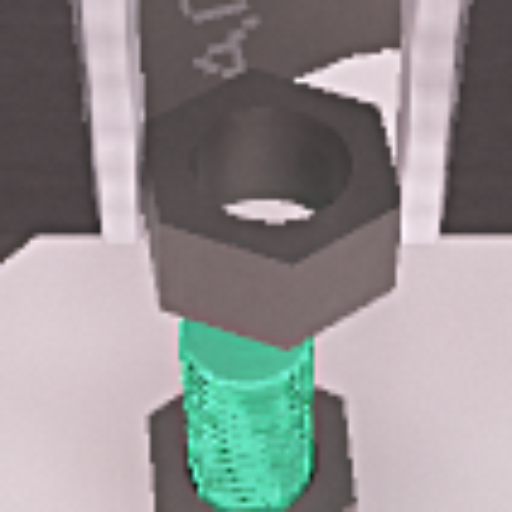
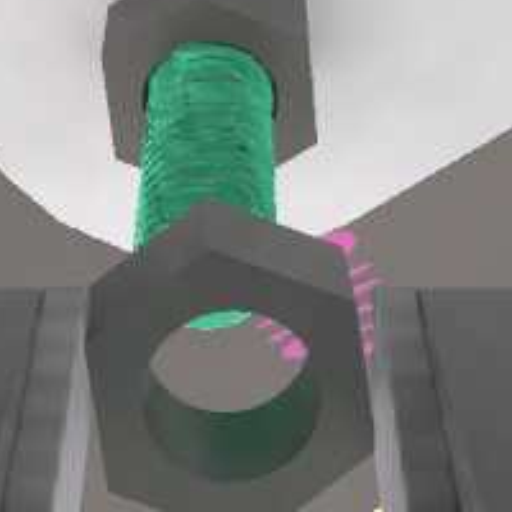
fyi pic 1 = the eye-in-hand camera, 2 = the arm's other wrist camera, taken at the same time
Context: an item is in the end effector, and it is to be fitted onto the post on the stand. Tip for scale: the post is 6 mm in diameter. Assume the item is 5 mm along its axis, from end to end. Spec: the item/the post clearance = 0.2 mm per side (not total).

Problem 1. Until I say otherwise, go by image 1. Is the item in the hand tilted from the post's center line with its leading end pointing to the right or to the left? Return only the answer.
left
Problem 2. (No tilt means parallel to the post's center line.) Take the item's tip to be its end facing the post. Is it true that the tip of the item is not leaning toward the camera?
No
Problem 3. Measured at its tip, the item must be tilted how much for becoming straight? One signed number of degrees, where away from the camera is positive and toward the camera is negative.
+13°
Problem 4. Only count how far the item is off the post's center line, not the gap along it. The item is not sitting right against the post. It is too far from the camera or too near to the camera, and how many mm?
Too far from the camera, by 0.7 mm.
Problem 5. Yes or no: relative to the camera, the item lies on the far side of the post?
Yes
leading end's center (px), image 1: (267, 255)
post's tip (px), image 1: (246, 325)
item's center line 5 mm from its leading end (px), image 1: (271, 164)
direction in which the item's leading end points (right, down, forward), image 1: [-0.04, 0.59, 0.81]
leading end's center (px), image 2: (226, 332)
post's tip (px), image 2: (204, 272)
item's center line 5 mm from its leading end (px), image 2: (231, 396)
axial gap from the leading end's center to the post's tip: 0.46 cm
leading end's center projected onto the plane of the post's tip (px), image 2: (227, 258)
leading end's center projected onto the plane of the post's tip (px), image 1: (268, 311)
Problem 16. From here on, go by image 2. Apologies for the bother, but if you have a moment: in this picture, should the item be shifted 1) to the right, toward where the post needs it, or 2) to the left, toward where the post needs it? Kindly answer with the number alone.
2
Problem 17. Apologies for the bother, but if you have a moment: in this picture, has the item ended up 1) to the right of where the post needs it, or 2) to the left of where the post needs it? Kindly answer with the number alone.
1
